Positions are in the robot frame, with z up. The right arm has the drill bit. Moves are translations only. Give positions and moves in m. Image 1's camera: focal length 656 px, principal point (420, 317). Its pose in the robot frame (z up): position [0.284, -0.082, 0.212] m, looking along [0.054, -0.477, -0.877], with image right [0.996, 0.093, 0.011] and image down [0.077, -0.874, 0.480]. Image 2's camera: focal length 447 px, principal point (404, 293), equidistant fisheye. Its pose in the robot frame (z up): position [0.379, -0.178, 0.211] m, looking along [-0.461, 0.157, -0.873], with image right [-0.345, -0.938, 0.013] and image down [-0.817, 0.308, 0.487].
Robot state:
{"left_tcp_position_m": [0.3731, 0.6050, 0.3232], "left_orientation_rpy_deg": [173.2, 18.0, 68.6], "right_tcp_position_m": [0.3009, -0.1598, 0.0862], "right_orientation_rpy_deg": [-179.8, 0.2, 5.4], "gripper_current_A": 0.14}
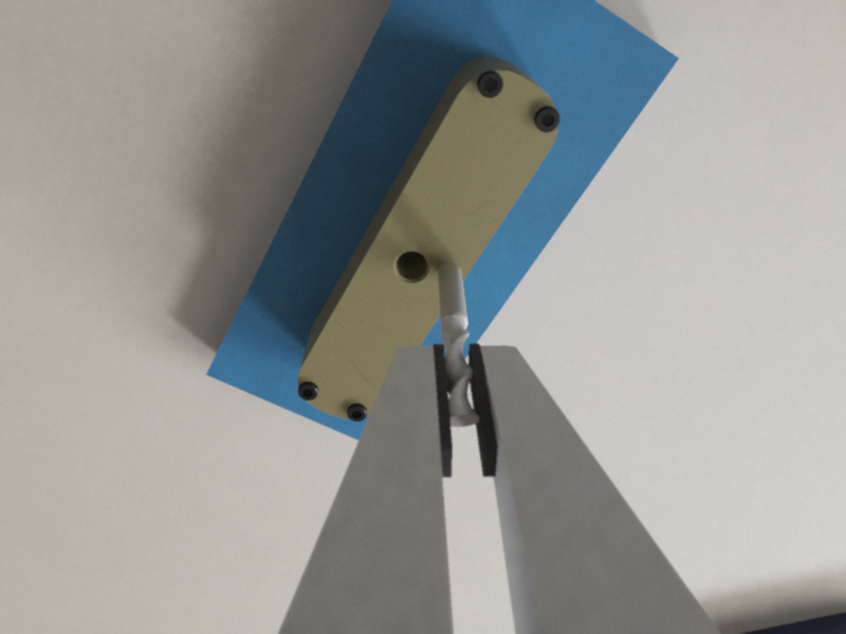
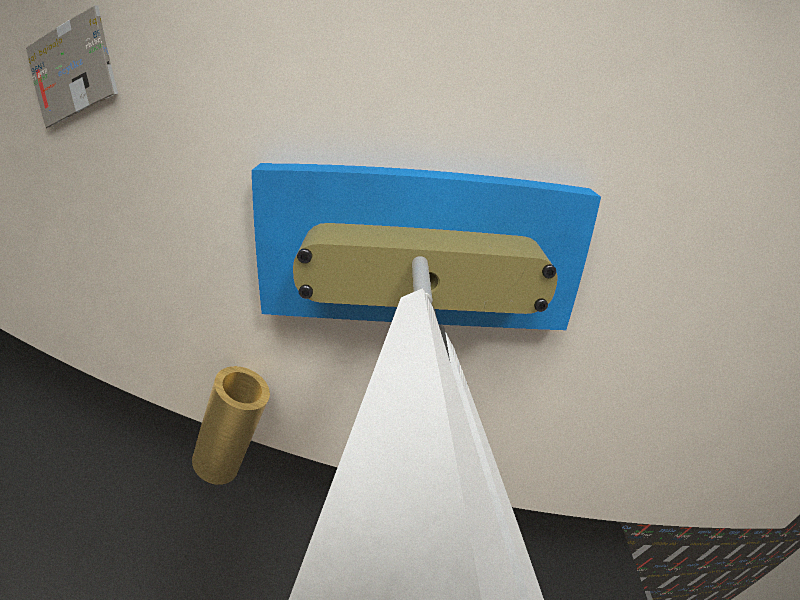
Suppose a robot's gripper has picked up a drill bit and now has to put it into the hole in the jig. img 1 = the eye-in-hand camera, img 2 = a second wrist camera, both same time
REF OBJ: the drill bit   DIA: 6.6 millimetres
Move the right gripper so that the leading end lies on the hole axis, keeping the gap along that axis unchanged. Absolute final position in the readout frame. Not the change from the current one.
[0.2900, -0.1598, 0.0862]
